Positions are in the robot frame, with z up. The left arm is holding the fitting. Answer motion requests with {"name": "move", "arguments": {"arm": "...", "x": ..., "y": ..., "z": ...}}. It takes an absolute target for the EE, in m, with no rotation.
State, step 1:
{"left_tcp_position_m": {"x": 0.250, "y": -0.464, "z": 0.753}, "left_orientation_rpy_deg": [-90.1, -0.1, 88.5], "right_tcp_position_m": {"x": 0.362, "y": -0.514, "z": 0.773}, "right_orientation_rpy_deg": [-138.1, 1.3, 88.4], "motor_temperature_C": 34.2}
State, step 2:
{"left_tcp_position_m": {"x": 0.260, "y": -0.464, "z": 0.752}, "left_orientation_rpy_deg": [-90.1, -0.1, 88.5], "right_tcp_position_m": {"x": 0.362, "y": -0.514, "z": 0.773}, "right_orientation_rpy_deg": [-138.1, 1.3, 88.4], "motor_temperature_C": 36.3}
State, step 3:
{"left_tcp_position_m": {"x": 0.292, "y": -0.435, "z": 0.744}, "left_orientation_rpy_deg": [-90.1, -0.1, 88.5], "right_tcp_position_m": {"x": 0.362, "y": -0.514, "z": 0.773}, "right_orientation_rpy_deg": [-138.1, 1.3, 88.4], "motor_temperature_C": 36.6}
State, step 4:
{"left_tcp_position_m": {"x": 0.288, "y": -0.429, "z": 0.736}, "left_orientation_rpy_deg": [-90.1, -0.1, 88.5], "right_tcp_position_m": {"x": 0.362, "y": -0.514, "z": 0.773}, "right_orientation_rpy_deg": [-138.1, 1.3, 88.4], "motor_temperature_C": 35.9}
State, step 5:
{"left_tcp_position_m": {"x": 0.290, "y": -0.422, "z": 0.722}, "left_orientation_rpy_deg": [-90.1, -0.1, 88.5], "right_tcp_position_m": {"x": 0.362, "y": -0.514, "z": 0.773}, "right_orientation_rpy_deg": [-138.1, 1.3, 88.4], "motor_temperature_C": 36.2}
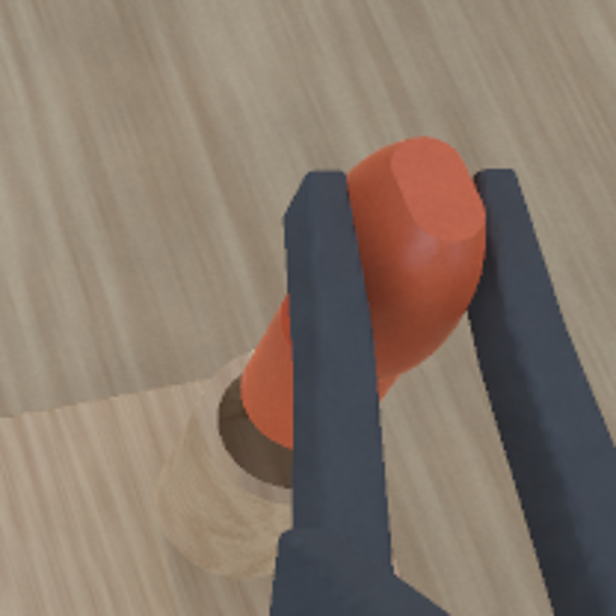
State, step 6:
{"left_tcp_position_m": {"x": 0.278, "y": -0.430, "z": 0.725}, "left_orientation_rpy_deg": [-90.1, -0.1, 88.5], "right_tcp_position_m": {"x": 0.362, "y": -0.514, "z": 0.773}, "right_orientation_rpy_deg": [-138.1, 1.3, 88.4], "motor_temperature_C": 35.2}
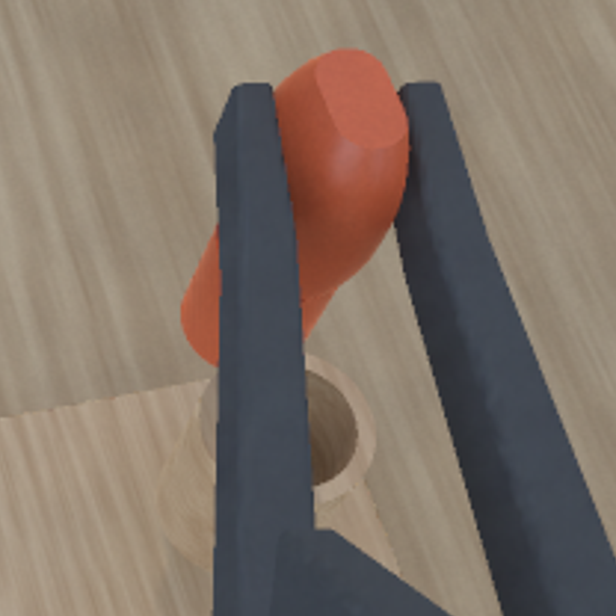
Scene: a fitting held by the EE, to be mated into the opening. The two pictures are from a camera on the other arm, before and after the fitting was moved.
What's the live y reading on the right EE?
-0.514

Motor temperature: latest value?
35.2 C
